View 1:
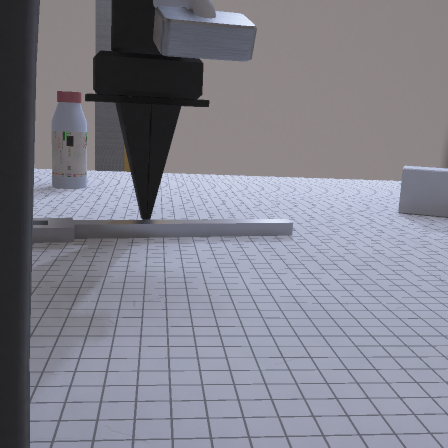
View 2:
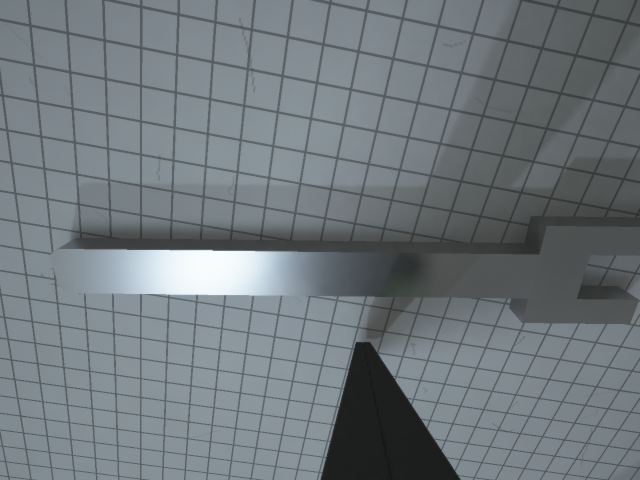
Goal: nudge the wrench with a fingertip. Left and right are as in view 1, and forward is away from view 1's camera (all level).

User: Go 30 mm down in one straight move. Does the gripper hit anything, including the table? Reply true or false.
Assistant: true
